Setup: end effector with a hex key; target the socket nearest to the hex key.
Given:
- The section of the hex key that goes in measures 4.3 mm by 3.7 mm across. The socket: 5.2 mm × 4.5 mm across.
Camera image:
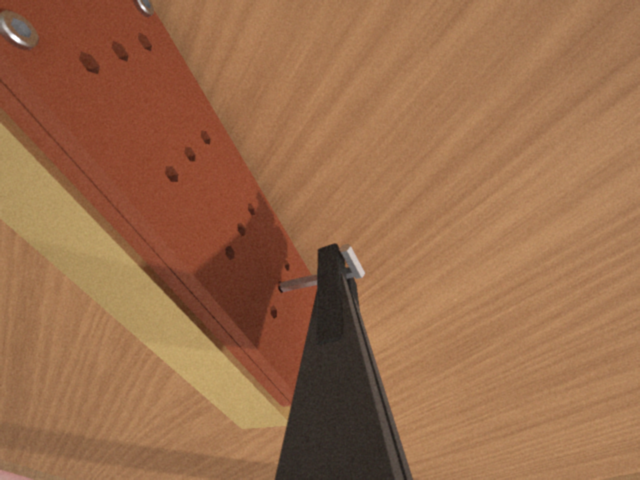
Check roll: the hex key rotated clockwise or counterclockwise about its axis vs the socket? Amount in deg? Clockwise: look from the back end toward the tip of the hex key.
Can't tell exactly from this view: probably between 10 degrees clockwise and 32 degrees counterclockwise. A closer look or another angle would help.
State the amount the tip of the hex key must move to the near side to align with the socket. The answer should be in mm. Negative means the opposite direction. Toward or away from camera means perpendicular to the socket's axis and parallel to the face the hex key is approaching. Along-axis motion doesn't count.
-1
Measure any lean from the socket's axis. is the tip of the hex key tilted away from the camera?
yes
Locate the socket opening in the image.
[280, 287]
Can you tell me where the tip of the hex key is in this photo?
[282, 286]
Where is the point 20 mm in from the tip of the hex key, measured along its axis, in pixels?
[329, 276]
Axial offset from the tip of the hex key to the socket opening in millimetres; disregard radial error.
1 mm
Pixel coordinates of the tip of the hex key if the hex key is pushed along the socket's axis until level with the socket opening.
[280, 287]
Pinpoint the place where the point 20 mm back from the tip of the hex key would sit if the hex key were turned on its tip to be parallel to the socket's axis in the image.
[330, 276]
